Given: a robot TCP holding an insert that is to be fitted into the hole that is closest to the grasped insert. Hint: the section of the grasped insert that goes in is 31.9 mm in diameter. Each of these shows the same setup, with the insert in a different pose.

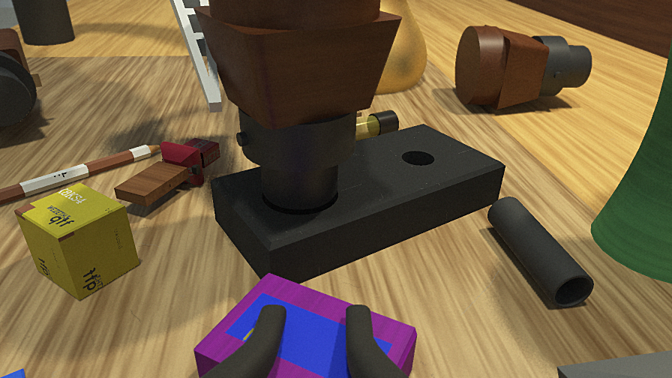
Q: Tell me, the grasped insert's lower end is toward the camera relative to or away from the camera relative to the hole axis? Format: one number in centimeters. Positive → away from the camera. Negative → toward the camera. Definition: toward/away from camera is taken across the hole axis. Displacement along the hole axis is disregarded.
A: 0.00

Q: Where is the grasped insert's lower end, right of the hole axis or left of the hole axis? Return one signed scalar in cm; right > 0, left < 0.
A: 0.00

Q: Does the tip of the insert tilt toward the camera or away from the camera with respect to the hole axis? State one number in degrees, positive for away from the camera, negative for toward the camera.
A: 0
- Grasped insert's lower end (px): (300, 190)
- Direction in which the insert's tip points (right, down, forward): [-0.02, 0.86, 0.51]

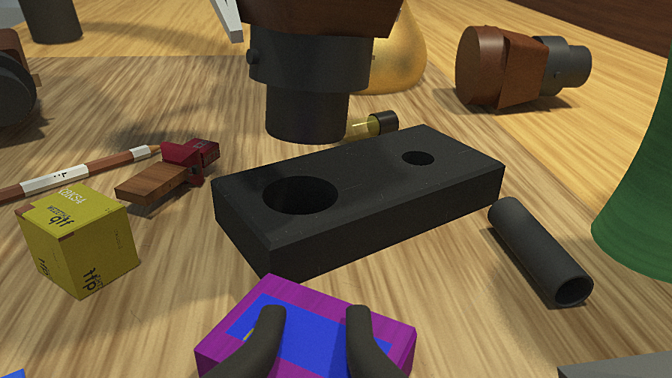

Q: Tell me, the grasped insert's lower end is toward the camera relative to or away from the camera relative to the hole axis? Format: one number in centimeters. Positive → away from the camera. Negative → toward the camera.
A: 0.04

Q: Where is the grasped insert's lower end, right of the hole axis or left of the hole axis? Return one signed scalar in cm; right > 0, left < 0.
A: 0.25

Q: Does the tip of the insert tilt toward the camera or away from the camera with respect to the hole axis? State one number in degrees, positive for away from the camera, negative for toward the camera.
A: -8
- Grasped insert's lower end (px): (305, 133)
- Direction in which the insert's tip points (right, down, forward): [-0.10, 0.92, 0.38]

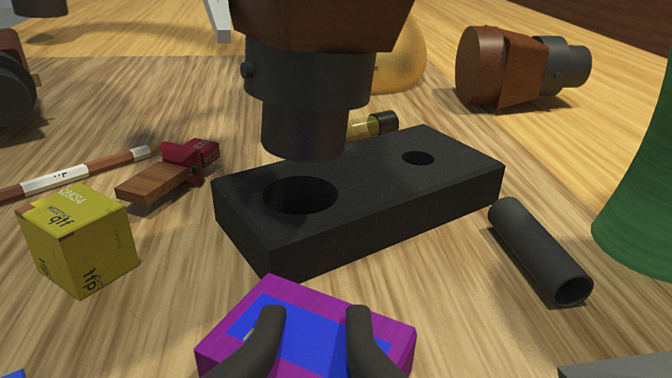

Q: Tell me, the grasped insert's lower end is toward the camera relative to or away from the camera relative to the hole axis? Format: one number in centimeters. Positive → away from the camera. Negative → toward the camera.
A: -0.96

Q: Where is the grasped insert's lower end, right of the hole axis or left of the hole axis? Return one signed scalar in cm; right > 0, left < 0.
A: 0.13

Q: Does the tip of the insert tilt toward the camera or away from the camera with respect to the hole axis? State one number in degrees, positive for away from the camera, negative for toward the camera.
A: -4
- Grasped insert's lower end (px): (302, 146)
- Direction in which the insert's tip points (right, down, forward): [-0.12, 0.89, 0.43]

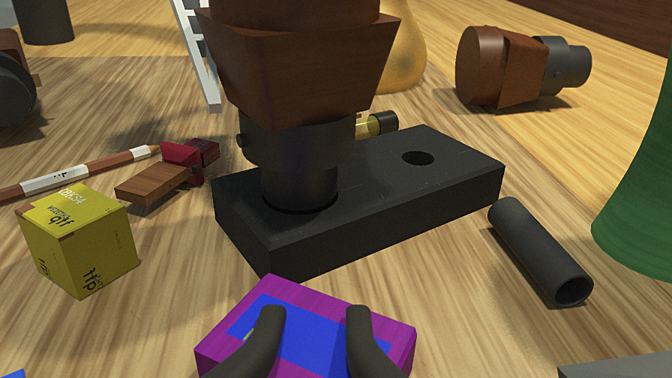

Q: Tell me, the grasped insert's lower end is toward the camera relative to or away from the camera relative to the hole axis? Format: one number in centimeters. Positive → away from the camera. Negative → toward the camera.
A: 0.00

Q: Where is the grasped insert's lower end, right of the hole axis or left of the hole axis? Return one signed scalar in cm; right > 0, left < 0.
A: -0.02

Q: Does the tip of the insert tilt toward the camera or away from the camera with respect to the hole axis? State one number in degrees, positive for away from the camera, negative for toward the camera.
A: 0
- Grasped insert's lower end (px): (299, 191)
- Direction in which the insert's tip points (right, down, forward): [-0.03, 0.86, 0.51]

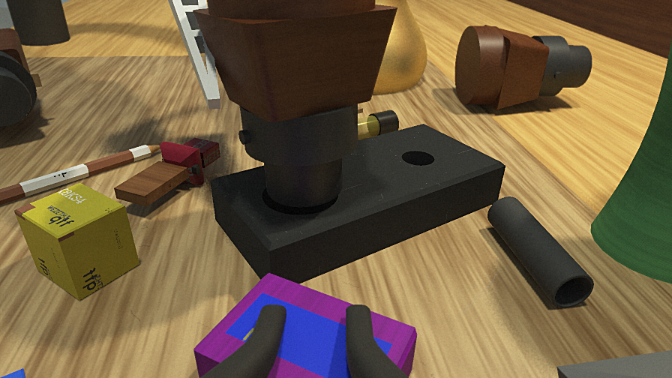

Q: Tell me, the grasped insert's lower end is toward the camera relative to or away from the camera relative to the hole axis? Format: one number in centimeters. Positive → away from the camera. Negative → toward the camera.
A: -0.09

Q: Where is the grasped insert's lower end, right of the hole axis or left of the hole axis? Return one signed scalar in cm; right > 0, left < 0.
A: 0.20

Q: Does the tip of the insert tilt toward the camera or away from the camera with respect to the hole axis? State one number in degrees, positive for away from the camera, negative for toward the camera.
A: -4
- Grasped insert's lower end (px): (305, 189)
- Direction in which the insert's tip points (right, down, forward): [0.02, 0.89, 0.46]

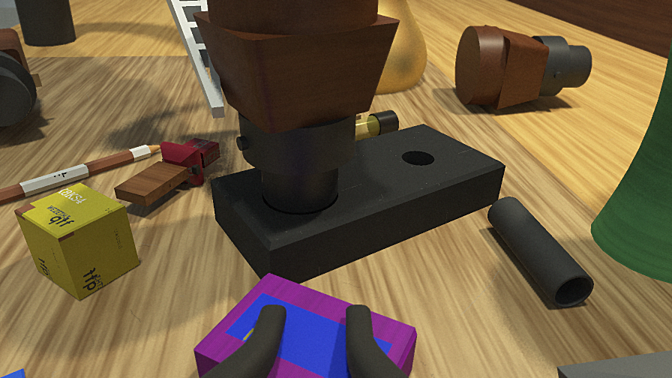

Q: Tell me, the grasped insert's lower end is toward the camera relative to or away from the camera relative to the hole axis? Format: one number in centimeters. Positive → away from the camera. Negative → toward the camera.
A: 0.00

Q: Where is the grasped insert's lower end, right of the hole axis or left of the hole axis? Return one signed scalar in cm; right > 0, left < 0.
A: 0.02

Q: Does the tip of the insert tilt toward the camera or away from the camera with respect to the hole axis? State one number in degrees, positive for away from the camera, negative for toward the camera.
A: 0
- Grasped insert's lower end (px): (300, 193)
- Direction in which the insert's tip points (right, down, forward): [-0.01, 0.86, 0.51]
